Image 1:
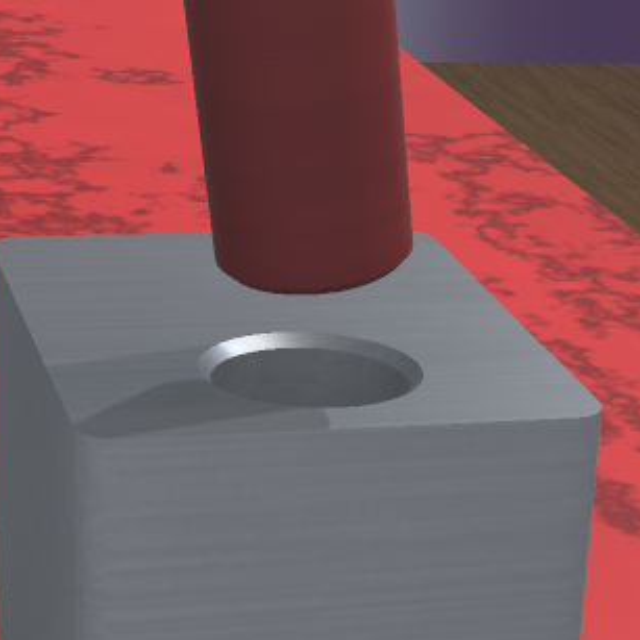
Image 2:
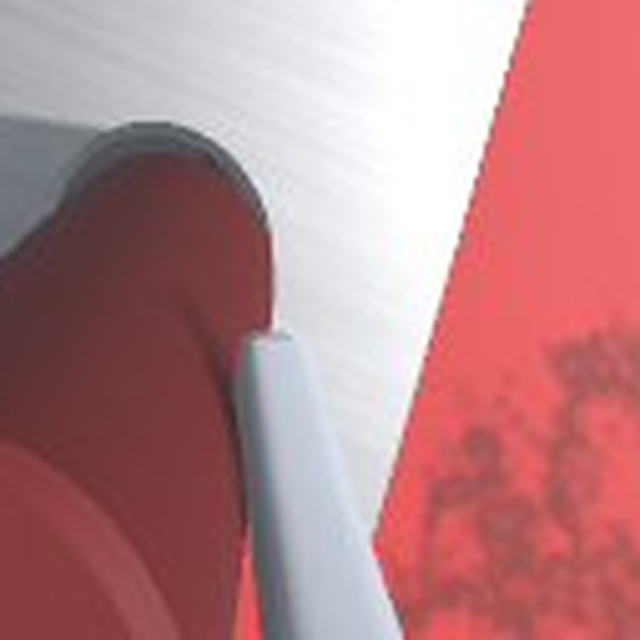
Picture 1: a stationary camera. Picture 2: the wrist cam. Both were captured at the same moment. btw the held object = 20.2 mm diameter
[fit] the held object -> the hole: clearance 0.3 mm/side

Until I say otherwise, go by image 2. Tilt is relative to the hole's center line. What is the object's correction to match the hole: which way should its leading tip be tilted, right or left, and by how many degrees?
Left, 9.5 degrees

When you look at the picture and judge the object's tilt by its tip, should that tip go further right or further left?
The tip should go further left.

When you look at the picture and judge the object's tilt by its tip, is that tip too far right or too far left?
The tip is too far right.
